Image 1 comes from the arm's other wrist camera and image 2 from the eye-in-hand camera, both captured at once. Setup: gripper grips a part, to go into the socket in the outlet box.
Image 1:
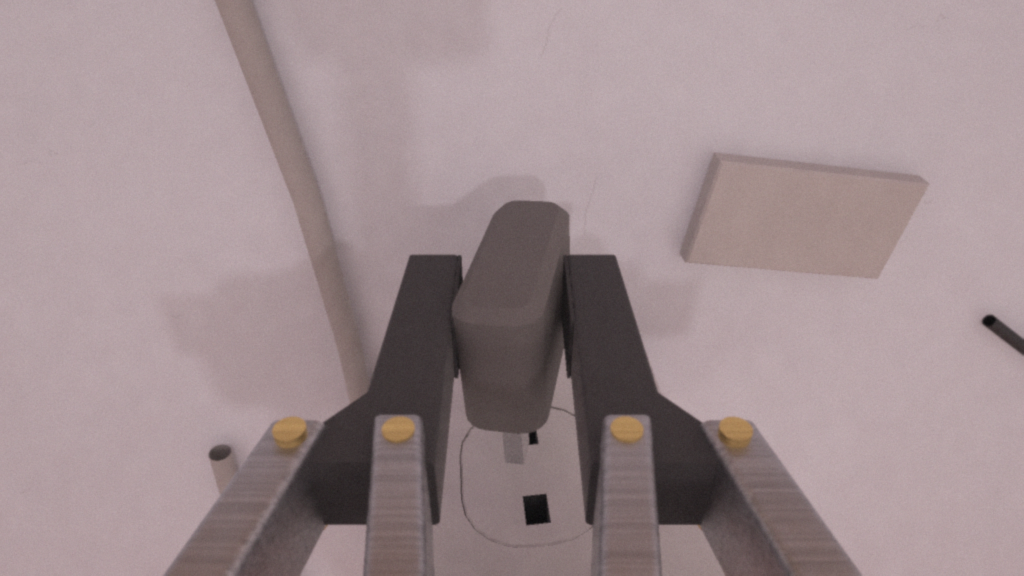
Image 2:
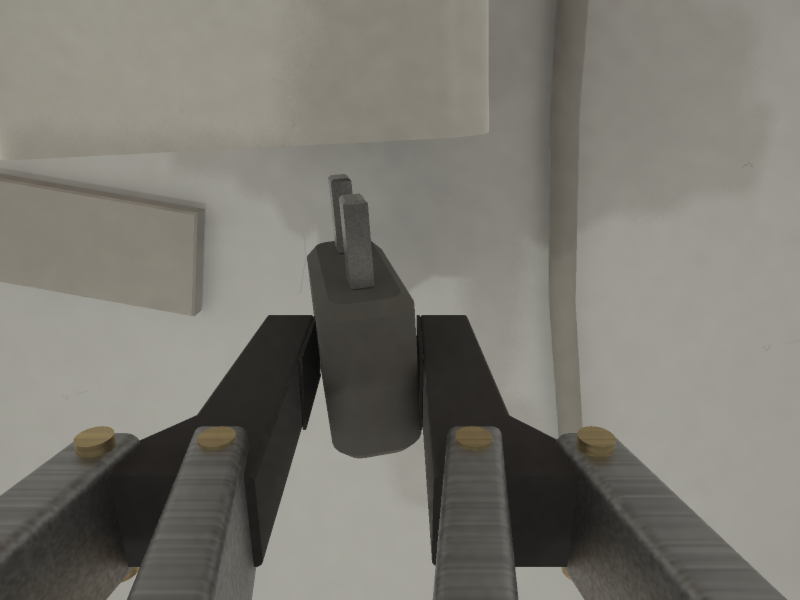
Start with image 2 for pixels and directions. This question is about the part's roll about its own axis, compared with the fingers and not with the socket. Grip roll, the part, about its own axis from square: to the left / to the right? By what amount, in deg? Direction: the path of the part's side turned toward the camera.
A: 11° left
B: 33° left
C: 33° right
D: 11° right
D
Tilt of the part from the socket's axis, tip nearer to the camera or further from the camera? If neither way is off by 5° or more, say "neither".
neither
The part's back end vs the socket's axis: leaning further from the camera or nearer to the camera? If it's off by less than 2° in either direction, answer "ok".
ok
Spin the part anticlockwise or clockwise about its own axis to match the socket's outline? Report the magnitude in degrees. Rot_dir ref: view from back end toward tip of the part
Anticlockwise, 16°
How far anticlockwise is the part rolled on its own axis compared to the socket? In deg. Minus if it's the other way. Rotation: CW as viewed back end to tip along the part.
-16
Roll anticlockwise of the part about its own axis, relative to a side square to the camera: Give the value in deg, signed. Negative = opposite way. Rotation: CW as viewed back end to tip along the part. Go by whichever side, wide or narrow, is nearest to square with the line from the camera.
-5
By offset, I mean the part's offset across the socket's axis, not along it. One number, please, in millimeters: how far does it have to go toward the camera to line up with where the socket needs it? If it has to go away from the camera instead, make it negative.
+5.8 mm
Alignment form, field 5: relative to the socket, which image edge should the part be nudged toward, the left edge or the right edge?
Left edge
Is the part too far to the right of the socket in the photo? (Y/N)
Y
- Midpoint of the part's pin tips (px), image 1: [526, 417]
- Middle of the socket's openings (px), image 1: [530, 469]
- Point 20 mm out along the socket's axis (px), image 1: [527, 407]
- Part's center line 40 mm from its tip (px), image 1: [516, 268]
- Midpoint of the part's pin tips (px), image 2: [345, 185]
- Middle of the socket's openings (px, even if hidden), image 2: [333, 125]
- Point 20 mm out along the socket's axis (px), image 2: [344, 243]
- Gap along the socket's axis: 1.08 cm
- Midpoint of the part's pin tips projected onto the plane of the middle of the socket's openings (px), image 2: [339, 123]
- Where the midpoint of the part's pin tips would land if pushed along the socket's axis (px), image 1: [528, 449]
